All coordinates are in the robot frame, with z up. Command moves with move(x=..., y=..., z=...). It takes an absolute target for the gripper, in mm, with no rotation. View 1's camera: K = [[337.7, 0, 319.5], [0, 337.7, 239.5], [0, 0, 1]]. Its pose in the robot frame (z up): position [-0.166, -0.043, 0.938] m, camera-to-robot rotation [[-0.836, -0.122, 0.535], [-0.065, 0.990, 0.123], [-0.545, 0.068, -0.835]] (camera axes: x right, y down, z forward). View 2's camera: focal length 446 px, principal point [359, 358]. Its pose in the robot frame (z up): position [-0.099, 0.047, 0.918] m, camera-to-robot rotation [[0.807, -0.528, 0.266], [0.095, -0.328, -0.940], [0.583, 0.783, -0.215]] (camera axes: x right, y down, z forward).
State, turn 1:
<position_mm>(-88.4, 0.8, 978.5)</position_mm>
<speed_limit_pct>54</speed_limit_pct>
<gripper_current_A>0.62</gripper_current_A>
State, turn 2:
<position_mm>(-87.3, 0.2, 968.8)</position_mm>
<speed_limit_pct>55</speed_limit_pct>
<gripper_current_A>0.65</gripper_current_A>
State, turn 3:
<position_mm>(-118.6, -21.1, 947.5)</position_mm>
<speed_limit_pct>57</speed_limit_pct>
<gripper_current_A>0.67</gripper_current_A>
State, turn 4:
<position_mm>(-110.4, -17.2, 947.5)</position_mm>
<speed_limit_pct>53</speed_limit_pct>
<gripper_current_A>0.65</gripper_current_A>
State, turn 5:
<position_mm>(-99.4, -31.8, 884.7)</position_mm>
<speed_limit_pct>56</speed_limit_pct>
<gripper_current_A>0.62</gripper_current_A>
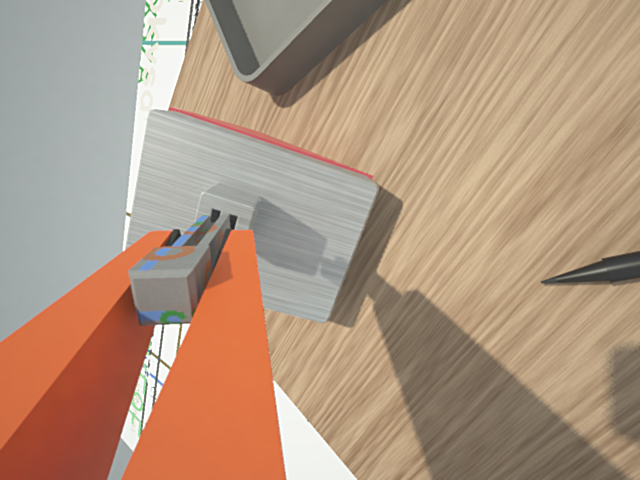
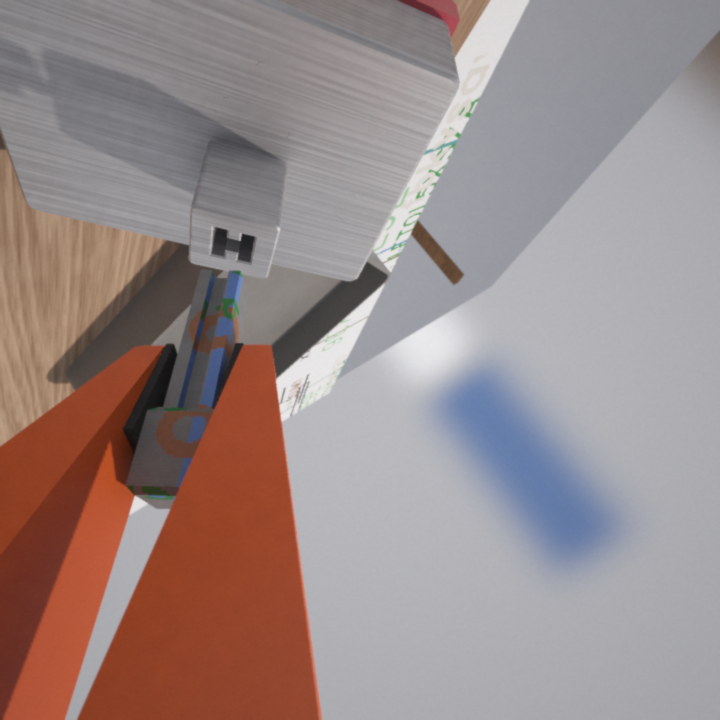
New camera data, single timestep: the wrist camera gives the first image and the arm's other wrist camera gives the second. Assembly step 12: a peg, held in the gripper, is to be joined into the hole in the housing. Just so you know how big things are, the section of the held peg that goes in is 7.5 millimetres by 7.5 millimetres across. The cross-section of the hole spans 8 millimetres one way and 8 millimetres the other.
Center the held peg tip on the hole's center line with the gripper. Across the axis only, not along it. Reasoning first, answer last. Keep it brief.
Now at (-99.4, -31.8, 884.7)
Move by (0.5, 1.5, 0.0)
x: -99.4 + 0.5 = -98.9
y: -31.8 + 1.5 = -30.3
z: 884.7 + 0.0 = 884.7
Answer: move(x=-98.9, y=-30.3, z=884.7)
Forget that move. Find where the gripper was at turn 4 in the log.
(-110.4, -17.2, 947.5)
